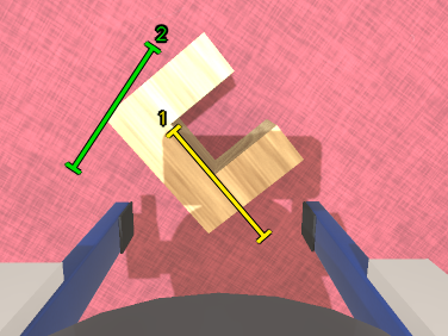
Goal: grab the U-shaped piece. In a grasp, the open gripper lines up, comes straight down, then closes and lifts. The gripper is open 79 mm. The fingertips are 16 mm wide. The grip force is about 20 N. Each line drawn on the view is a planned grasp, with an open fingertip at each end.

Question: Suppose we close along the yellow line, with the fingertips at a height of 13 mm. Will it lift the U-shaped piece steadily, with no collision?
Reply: No.
